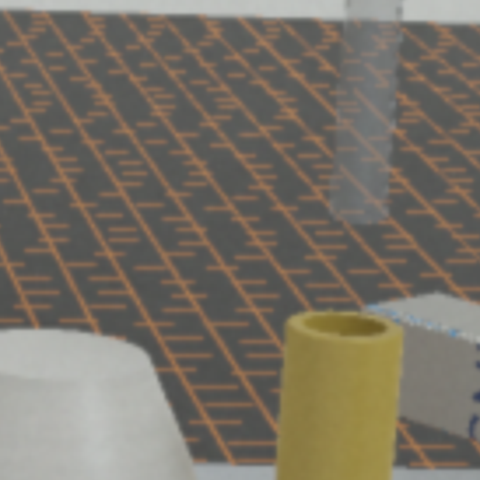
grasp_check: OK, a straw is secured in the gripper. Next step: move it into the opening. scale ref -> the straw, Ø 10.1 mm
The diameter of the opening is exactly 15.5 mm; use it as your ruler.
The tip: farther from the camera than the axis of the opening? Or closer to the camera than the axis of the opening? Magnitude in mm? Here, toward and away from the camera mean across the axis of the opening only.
Can't tell exactly from this view: probably between 8.0 mm closer and 3.0 mm farther. A closer look or another angle would help.
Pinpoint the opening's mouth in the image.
(345, 325)
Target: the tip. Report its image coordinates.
(357, 217)
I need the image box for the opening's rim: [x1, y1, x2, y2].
[301, 314, 388, 336]
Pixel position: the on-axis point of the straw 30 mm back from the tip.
(370, 51)
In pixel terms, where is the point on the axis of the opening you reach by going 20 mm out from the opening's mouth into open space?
(353, 216)
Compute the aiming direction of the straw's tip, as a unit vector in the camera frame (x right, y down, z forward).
[-0.04, 0.97, 0.24]
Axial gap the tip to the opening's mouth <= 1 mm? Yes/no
no
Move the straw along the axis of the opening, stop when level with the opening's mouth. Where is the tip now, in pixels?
(348, 327)
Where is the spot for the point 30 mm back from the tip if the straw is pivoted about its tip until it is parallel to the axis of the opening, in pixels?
(370, 51)
